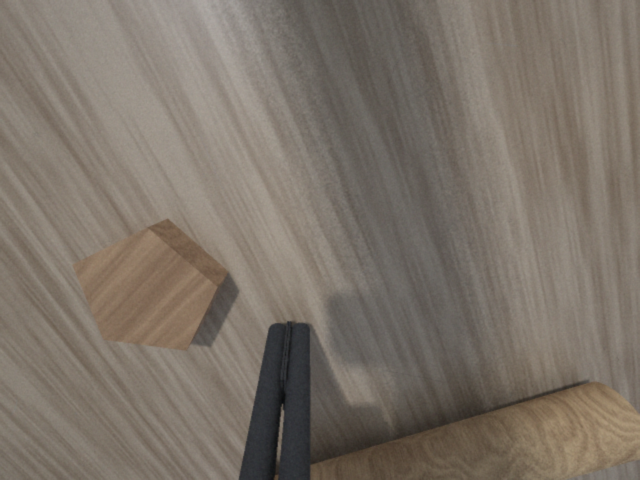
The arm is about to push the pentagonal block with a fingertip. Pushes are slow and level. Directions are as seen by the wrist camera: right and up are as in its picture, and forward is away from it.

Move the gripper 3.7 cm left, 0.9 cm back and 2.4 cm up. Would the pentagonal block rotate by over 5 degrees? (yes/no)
yes

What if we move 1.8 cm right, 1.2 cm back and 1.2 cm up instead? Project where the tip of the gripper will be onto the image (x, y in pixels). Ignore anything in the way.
[333, 313]

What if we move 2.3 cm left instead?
[236, 334]

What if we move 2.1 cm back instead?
[283, 354]
